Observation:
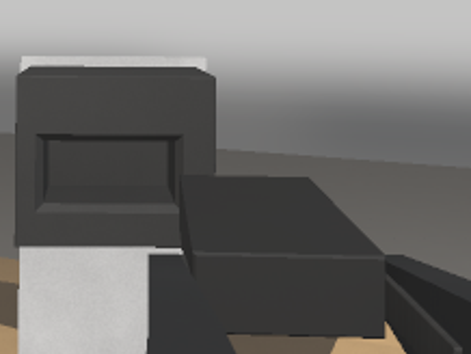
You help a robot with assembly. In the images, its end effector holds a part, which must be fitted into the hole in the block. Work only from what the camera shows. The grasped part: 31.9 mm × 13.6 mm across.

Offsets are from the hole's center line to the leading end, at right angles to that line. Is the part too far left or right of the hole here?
right
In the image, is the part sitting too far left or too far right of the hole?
Right
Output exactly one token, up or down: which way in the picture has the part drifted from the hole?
down
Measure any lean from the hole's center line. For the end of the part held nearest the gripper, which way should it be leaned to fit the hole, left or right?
right
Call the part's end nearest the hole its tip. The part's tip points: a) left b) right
b
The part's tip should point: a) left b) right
a
